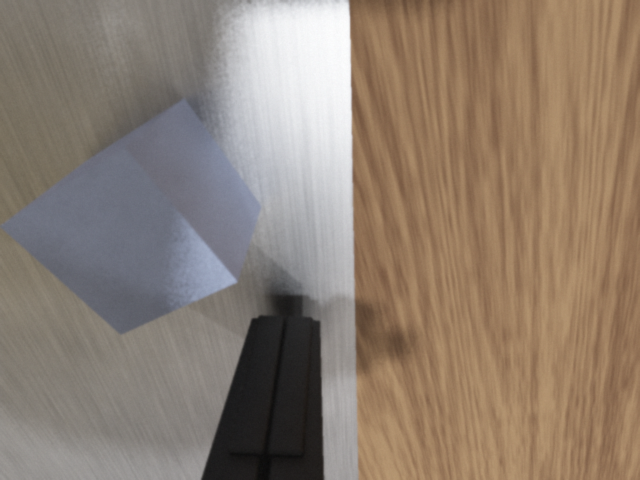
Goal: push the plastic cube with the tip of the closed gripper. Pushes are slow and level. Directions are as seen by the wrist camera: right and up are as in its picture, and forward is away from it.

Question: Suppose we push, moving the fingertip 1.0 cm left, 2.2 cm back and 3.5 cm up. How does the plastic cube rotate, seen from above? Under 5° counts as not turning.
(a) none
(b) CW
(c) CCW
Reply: c
